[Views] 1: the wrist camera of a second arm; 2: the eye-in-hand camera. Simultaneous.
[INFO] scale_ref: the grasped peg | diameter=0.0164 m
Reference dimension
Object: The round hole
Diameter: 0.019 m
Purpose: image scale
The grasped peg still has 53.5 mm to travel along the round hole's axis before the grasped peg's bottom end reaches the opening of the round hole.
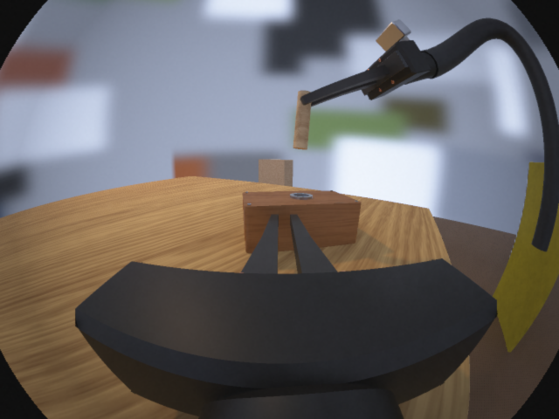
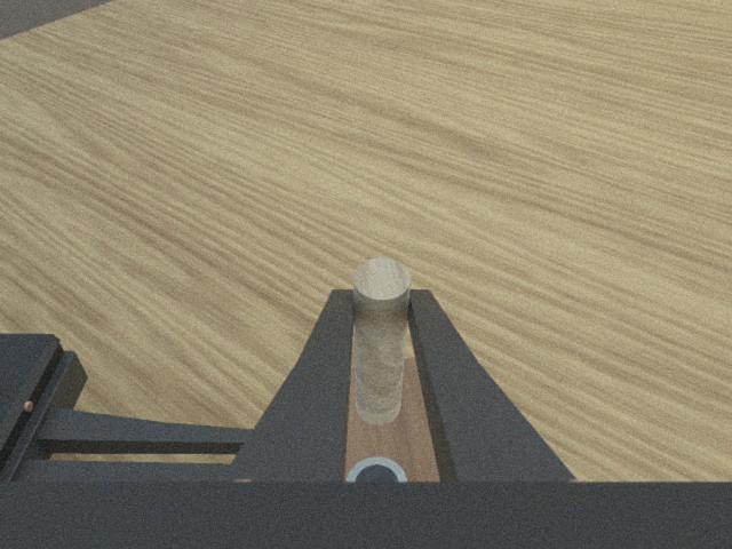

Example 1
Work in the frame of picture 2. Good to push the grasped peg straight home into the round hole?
Not yet. Tilt the grasped peg's top 3° left and 5° farther from the camera, pivoting on its tip. Move the grasped peg 3 mm left and 2 mm closer to the camera. Then push it straight in.
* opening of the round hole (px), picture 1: (301, 194)
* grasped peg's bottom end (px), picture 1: (300, 148)
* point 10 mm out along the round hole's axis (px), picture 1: (301, 186)
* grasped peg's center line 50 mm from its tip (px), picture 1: (303, 107)
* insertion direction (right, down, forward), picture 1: [-0.01, 0.96, 0.26]
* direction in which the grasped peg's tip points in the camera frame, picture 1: [-0.09, 0.97, 0.22]
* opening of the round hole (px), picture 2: (376, 484)
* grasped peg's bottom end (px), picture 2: (378, 405)
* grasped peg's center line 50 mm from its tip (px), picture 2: (380, 319)
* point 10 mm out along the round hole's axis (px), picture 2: (375, 472)
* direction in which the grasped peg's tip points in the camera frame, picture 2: [0.00, 0.68, 0.73]
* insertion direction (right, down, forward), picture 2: [0.05, 0.74, 0.67]
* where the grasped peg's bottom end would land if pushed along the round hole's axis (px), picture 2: (382, 479)
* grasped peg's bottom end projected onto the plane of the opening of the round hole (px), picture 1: (298, 194)
